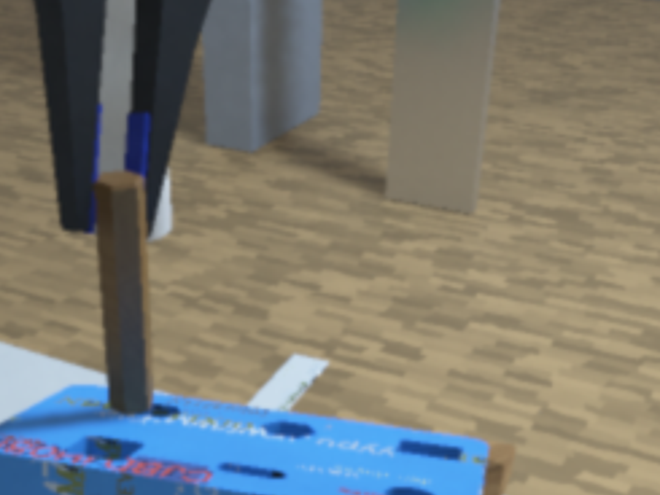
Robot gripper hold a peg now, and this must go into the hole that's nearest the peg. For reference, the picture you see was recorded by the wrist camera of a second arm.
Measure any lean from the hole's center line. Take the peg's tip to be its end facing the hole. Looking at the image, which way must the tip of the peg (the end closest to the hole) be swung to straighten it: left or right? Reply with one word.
left
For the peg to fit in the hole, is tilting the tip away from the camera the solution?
No
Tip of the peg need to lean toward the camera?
Yes
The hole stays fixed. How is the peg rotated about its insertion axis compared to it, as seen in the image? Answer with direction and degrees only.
clockwise 23 degrees
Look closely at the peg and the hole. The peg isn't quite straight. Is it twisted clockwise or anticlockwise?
clockwise
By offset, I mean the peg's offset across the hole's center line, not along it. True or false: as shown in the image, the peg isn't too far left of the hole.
False
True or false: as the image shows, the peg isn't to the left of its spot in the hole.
False
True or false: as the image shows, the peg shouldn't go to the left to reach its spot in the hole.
True
